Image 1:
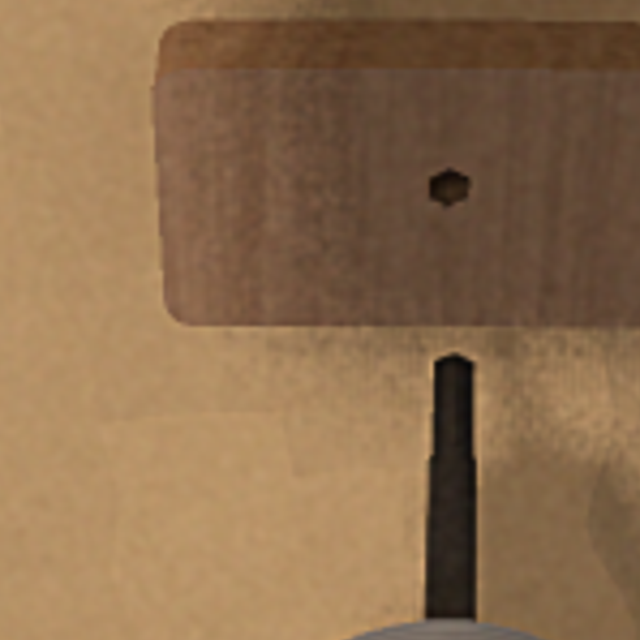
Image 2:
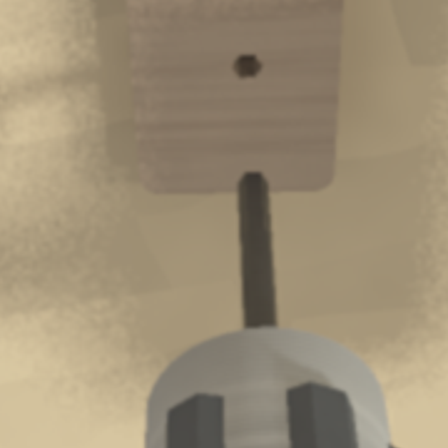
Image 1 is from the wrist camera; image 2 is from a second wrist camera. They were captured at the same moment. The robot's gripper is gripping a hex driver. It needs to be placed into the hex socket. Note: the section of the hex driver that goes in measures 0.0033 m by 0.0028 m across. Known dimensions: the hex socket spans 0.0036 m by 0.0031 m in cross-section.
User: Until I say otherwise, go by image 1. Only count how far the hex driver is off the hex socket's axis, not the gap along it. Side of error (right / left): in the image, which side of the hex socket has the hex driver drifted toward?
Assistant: Left
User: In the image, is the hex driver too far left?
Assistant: Yes
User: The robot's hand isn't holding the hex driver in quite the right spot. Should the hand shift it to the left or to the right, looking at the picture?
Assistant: It should shift it to the right.
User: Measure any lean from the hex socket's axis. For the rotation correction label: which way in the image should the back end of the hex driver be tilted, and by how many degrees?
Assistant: Right, 3°
